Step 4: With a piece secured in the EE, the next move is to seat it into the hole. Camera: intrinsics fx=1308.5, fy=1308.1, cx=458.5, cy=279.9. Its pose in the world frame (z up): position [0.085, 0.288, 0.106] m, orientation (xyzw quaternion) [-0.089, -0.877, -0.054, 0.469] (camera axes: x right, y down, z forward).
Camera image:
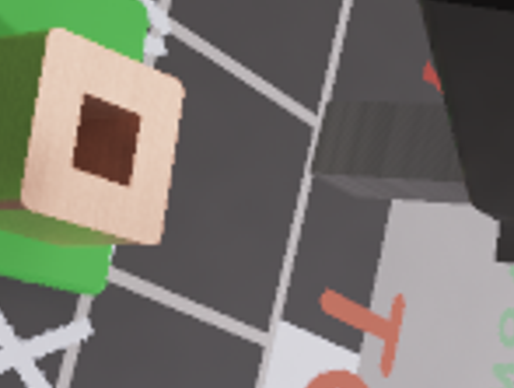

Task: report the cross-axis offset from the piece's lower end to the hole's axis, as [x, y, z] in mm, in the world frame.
[8.3, -3.6, 0.0]
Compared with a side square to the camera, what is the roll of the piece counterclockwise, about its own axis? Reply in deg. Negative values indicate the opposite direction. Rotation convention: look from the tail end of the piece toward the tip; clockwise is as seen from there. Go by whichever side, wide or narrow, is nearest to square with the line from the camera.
-18
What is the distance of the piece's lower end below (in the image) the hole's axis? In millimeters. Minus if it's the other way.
+3
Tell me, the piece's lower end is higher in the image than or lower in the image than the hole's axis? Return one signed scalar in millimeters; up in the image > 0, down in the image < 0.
-3
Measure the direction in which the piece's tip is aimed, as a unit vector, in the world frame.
[-0.05, -0.07, -1.00]
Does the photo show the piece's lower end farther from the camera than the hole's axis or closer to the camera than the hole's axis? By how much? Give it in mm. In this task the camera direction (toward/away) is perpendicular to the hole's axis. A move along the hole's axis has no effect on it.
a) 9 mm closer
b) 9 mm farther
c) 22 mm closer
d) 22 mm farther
b
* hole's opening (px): (107, 140)
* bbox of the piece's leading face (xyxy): [306, 101, 369, 196]
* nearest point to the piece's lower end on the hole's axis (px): (290, 128)
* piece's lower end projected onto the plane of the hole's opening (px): (158, 159)
